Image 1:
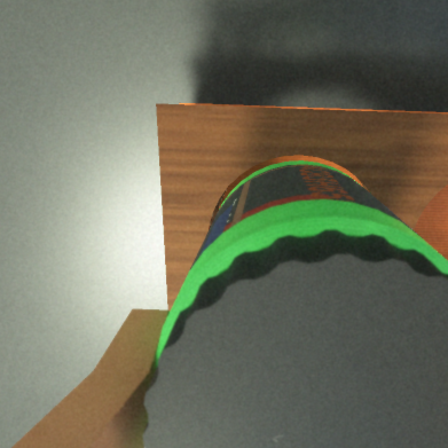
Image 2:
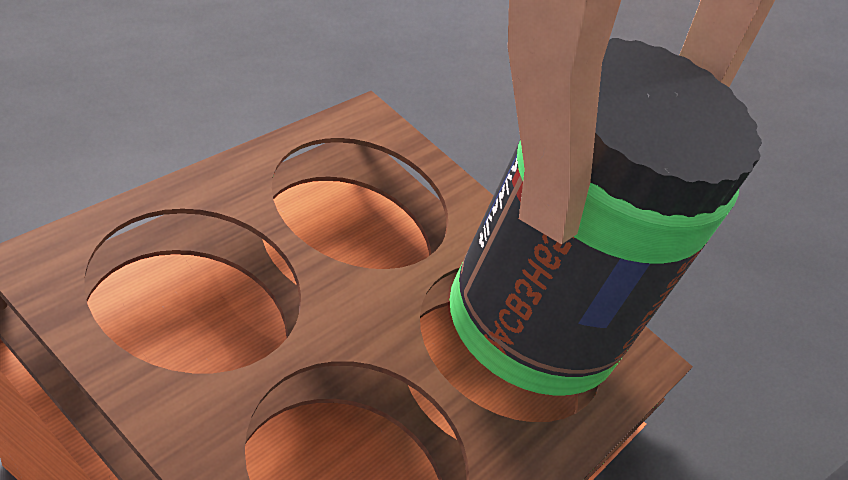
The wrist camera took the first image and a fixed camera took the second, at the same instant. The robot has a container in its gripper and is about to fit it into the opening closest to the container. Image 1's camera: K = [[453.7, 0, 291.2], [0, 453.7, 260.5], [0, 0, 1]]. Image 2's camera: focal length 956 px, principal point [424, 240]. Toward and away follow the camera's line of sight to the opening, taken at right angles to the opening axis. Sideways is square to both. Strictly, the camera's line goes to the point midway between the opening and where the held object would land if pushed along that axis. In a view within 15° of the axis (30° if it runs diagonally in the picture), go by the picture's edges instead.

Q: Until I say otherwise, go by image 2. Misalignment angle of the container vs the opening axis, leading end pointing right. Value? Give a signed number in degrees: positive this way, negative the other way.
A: 1
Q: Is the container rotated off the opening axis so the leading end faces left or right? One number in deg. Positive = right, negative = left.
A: 1
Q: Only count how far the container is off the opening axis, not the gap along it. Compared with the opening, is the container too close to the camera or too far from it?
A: Too close
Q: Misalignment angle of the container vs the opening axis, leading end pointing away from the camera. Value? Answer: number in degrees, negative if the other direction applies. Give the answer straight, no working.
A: 2
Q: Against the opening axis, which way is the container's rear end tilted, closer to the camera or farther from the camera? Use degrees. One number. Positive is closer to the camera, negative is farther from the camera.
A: 2
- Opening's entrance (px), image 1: [296, 246]
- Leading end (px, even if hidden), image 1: [297, 247]
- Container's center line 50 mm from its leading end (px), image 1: [310, 309]
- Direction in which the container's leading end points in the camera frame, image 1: [-0.05, -0.32, 0.95]
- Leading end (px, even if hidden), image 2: [533, 322]
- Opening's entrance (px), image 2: [513, 337]
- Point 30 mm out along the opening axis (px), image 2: [547, 280]
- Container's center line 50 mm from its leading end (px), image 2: [595, 218]
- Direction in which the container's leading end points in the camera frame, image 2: [-0.27, 0.66, 0.70]
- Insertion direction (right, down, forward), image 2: [-0.30, 0.67, 0.68]
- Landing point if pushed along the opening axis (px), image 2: [520, 344]
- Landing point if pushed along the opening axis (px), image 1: [297, 237]
